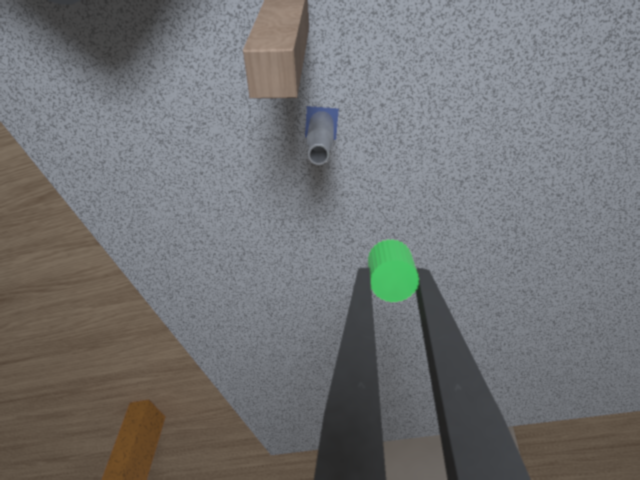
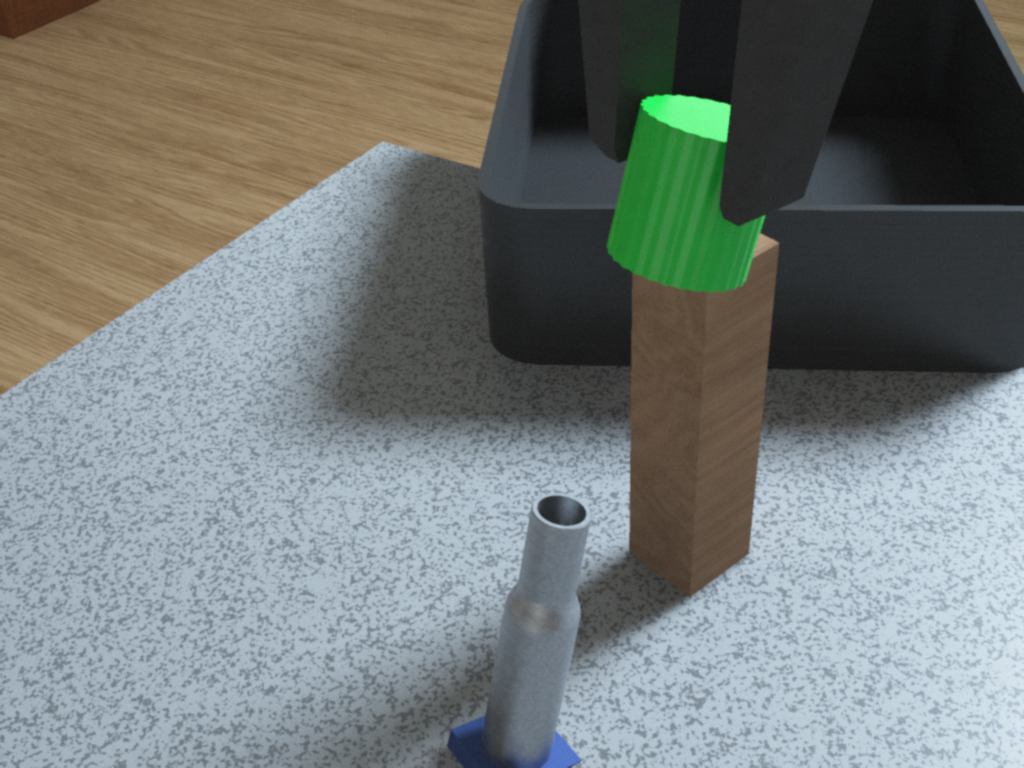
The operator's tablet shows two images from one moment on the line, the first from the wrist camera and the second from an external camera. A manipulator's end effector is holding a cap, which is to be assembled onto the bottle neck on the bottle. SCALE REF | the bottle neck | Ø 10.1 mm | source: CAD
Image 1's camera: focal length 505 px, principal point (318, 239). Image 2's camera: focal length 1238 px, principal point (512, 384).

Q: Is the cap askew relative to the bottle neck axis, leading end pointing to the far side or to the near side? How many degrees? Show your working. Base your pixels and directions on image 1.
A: Leading end at (389, 259)
10 mm back along its center line: (392, 271)
If it were straight, that would be at (392, 273)
The difference has a component of 1.6 px to the near side
At about 2.4 px/mm, that's 1.6 / 2.4 = 0.7 mm
Its rear end leans asin(0.7 / 10) = 4° that way, so its leading end points to the far side
=> 4° to the far side
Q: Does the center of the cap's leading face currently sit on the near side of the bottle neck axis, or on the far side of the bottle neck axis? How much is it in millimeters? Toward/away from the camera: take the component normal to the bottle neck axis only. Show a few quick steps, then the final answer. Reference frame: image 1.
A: Image 1: leading end at (389, 259), bottle neck at (318, 154)
Image 2: leading end at (676, 261), bottle neck at (561, 510)
Let g be the gap along the axis, d the offset away from image 1's camera, and s the offset to the right in image 1
s ≈ 26.7 mm
In image 1 it looks 35.8 mm out along the axis: 0.32 g + 0.93 d - 0.17 s = 35.8
In image 2 it looks 30.8 mm out along the axis: 0.81 g - 0.46 d - 0.36 s = 30.8
Solving: g = 62.3 mm, d = 21.9 mm
=> 21.9 mm to the far side
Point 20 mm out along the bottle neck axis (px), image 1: (317, 169)
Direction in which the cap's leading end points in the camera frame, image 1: [0.03, -0.41, 0.91]
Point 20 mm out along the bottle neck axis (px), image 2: (581, 408)
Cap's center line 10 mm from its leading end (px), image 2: (698, 179)
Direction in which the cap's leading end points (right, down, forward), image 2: [-0.18, 0.87, 0.46]
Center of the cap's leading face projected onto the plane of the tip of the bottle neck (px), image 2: (587, 658)
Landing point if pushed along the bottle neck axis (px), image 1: (377, 194)
